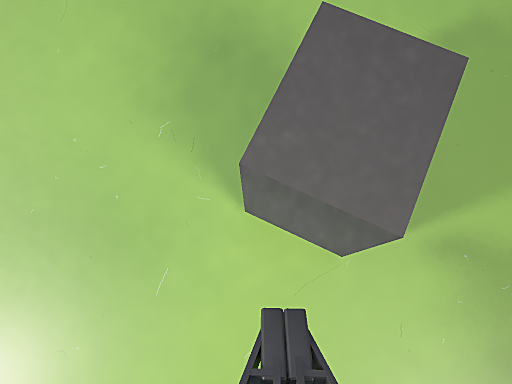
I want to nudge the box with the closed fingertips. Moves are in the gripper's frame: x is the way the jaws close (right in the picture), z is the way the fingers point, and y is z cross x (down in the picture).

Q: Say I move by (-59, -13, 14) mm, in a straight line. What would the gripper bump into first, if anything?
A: Nothing

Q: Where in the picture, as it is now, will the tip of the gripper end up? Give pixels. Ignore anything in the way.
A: (116, 256)

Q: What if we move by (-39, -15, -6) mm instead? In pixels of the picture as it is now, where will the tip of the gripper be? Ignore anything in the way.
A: (158, 297)

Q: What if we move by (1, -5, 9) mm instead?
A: (285, 285)

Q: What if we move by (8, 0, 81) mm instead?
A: (289, 191)

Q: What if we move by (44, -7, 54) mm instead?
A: (373, 210)

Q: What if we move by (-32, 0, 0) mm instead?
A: (187, 314)

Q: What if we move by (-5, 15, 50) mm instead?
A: (265, 250)

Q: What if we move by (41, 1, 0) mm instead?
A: (401, 321)
